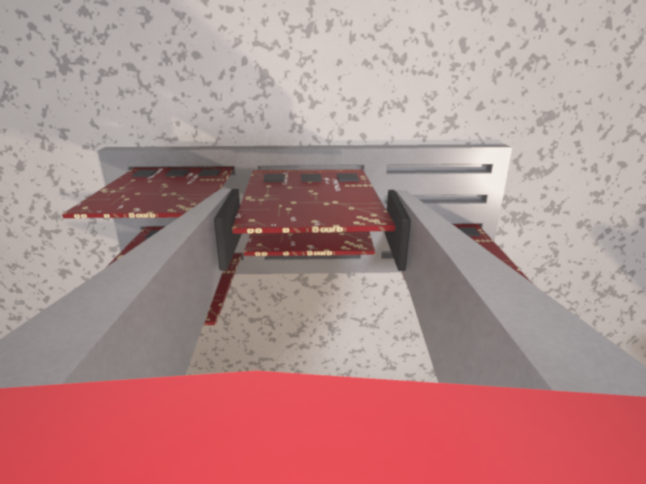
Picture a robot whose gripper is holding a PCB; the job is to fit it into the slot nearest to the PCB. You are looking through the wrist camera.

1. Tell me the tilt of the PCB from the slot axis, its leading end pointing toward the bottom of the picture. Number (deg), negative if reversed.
0
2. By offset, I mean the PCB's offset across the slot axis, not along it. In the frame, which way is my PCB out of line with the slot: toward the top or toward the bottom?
top
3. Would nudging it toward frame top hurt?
Yes
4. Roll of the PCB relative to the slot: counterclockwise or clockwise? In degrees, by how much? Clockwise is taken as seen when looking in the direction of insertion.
clockwise, 1°
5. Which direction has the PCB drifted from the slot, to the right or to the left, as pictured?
It has drifted to the left.
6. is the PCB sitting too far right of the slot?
no
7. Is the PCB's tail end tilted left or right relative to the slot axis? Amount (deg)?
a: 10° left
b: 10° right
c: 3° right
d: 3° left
c
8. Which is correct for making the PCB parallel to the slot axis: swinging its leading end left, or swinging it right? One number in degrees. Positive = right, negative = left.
3
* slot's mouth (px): (310, 170)
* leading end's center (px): (308, 171)
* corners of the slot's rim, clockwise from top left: (257, 166), (363, 165), (363, 173), (258, 174)
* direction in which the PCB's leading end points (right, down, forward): [-0.06, -0.42, 0.91]
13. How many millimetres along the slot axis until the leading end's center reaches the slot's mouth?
Can't tell exactly when looking along the axis: about 12 to 32 mm. A side view would settle it.
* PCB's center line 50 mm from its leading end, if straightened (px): (304, 214)
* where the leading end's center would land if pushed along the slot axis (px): (308, 161)
